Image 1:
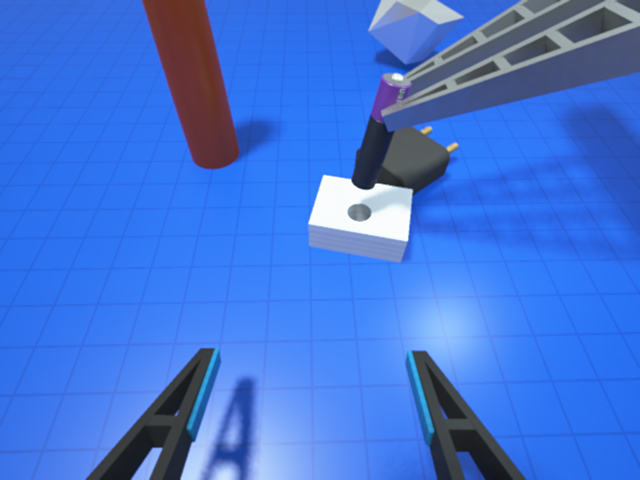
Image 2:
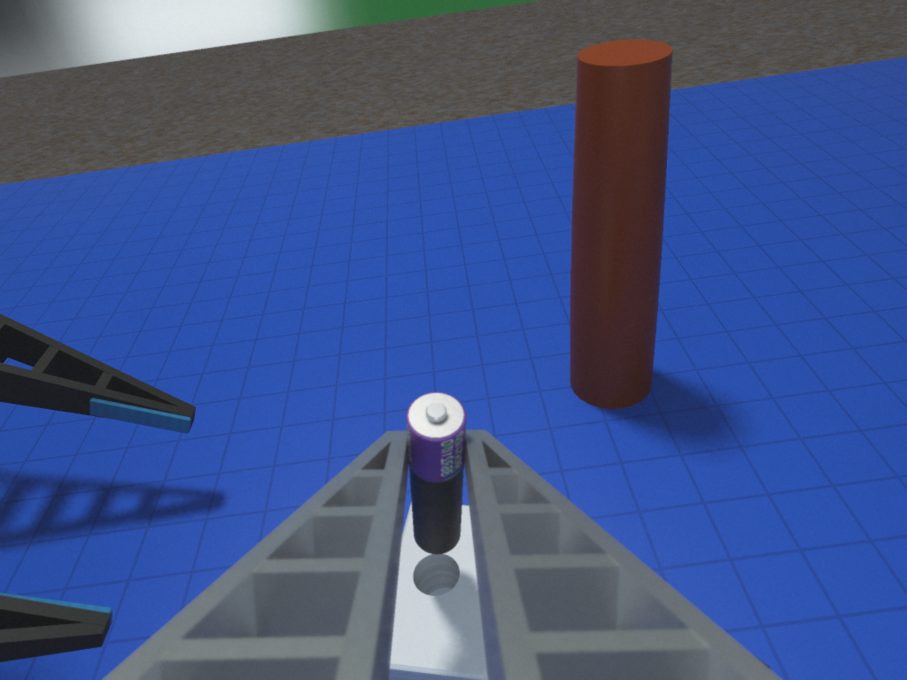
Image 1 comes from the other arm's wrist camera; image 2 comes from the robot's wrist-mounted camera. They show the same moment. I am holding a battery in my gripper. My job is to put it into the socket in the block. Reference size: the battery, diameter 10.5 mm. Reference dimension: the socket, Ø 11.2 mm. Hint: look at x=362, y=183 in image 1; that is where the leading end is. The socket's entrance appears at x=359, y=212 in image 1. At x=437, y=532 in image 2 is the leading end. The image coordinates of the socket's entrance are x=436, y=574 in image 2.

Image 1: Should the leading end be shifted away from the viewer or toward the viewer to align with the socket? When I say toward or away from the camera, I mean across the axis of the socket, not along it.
Toward
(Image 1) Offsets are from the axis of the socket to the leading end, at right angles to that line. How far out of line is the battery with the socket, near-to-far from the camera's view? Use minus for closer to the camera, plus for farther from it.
+2.3 mm
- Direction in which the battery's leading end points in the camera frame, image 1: [-0.18, 0.69, 0.71]
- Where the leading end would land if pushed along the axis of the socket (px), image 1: x=359, y=208
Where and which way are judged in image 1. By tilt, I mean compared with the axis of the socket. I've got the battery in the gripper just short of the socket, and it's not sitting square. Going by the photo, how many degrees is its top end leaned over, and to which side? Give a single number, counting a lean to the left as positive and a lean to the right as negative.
-8°
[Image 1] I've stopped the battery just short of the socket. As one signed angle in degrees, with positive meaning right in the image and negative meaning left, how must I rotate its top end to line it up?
-8°
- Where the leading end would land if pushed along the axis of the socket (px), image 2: x=445, y=573
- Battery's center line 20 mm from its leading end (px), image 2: x=436, y=486
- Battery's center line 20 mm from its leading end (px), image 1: x=376, y=141
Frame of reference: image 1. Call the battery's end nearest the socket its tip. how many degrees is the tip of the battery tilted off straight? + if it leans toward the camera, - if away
+9°
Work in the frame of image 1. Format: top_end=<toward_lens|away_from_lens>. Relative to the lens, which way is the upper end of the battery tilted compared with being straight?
top_end=away_from_lens
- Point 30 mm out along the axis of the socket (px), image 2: x=417, y=492
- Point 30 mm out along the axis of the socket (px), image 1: x=366, y=160
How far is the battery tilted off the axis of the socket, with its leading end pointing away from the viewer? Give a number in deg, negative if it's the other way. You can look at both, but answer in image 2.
+11
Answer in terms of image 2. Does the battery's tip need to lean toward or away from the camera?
It needs to lean toward the camera.
